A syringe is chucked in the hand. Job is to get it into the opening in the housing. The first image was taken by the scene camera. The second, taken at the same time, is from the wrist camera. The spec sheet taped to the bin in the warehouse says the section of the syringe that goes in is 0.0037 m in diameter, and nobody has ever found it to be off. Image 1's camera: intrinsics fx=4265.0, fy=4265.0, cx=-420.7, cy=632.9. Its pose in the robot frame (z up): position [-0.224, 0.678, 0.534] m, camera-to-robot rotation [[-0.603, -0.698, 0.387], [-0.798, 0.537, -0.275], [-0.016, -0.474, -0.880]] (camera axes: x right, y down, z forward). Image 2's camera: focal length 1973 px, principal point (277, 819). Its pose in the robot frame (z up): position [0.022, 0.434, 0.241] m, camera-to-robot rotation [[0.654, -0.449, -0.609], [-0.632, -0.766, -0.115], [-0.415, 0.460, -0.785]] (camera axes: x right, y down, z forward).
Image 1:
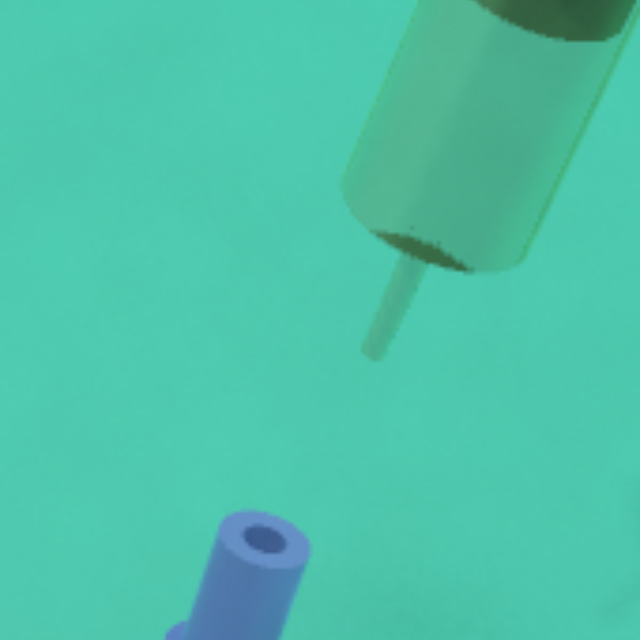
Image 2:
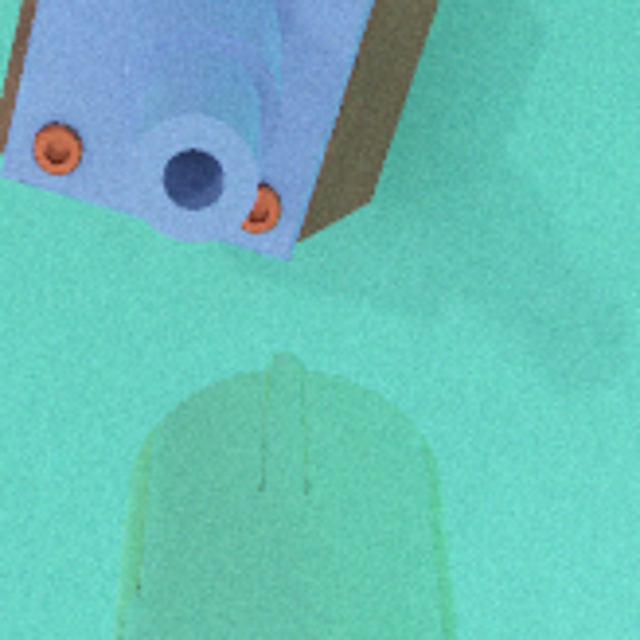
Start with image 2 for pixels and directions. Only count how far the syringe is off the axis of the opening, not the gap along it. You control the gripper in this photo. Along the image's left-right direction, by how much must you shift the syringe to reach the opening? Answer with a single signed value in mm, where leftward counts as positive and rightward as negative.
+8.3 mm
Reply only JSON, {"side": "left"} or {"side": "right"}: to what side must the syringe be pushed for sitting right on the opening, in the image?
{"side": "left"}
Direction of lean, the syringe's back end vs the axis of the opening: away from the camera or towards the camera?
Away
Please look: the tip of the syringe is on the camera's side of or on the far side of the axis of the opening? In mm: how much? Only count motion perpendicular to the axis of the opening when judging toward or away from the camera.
6.1 mm to the far side
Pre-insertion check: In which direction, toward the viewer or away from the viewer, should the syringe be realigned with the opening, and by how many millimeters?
Toward the viewer, 6.1 mm
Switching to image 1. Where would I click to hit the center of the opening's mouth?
(264, 539)
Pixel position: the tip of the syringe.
(371, 353)
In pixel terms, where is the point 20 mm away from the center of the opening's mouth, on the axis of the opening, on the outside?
(310, 407)
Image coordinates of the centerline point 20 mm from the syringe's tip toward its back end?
(433, 218)
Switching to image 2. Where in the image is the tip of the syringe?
(284, 367)
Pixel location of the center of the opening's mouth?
(193, 180)
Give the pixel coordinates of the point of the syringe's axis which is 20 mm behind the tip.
(285, 504)
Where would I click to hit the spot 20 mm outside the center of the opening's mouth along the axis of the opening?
(185, 270)
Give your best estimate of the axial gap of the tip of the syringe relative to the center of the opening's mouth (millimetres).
24.3
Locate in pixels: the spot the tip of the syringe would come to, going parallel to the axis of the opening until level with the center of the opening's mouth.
(283, 250)
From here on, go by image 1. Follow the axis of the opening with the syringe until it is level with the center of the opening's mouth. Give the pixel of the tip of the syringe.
(315, 512)
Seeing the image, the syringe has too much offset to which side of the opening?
The right
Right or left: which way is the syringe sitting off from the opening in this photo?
right
